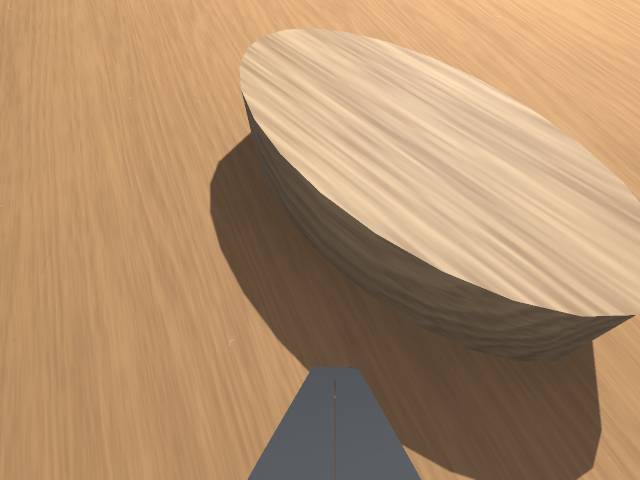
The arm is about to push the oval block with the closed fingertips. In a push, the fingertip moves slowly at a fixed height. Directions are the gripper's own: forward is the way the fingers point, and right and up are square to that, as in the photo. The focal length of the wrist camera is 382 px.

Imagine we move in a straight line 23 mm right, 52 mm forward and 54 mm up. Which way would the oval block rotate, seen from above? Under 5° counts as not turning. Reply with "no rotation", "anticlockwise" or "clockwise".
no rotation

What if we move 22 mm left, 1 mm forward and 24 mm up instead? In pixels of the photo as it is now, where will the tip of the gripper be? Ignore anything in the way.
(267, 301)

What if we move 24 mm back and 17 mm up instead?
(335, 362)
